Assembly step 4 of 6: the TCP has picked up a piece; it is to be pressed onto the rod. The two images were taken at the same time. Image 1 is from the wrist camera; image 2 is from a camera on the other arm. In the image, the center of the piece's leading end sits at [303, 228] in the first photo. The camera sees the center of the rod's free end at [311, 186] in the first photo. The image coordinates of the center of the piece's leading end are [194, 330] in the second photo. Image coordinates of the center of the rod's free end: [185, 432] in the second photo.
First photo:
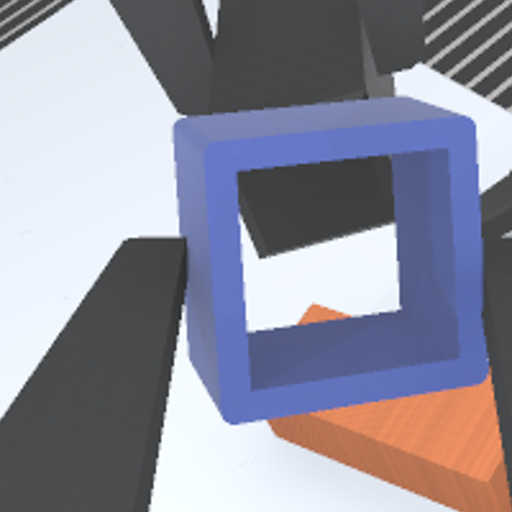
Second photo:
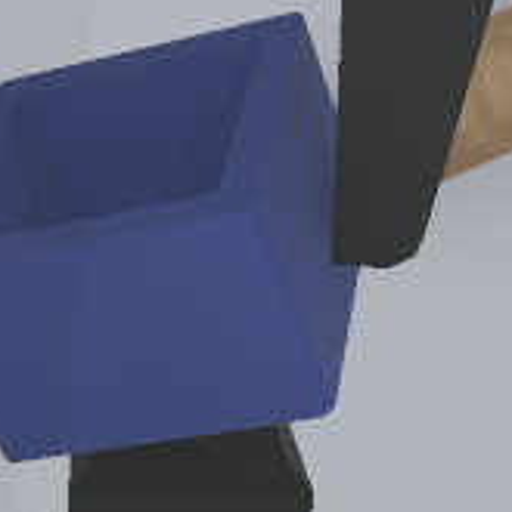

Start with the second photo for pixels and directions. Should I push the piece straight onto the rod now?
Not yet. Tilt the piece's rear end 20° to the right and 21° away from the viewer, pivoting on its leading end. Turn it 18° anticlockwise, as seen from its rear end. Move the piece 0.8 mm to the left and 1.2 mm away from the viewer. Then push it straight on.
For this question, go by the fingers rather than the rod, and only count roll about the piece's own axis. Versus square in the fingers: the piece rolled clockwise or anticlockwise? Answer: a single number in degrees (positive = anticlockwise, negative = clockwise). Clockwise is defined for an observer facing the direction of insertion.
+4
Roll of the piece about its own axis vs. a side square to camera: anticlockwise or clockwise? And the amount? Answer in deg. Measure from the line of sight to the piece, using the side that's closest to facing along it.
clockwise, 25°
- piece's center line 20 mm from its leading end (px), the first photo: [350, 266]
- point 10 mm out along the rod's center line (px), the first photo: [312, 235]
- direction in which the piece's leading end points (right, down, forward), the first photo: [-0.29, -0.06, 0.96]
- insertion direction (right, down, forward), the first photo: [-0.04, -0.49, 0.87]
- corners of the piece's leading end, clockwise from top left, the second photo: [81, 259], [372, 204], [335, 418], [1, 467]
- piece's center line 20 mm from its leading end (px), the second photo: [110, 142]
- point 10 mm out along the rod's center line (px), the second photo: [185, 325]
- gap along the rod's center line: 9.9 mm
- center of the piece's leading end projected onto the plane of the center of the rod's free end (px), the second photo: [194, 436]
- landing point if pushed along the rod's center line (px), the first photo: [302, 180]
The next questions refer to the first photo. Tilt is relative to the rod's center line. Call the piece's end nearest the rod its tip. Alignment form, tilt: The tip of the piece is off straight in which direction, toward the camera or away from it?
The tip is off straight by 25° away from the camera.
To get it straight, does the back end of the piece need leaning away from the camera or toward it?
Away from the camera
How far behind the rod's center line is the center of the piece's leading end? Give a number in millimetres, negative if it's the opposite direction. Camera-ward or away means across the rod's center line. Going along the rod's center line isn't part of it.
-0.9
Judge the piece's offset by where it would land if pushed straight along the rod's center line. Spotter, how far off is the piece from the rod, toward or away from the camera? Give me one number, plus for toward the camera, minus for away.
+0.9 mm
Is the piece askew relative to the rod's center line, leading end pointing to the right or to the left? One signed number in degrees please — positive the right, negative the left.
-14
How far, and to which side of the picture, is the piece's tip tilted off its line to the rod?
14° to the left
